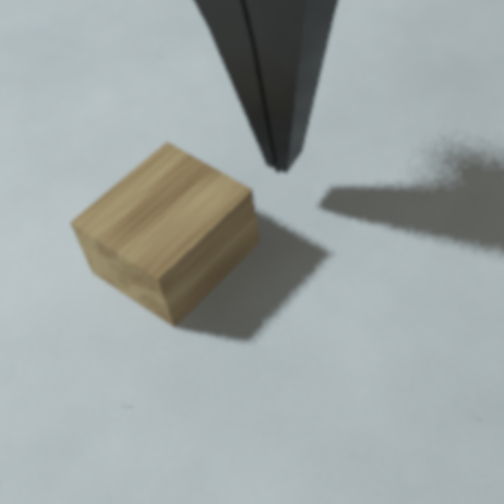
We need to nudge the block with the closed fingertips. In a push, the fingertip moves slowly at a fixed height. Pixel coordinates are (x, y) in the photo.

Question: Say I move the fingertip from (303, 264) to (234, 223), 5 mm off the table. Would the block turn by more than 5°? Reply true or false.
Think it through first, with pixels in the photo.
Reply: In the photo, it goes mostly left.
The center of mass is at (170, 232). Projected to the push's height, it's at (174, 246).
The push's line passes above the center of mass.
Pushing left, above the center of mass, turns it counterclockwise.
Answer: true
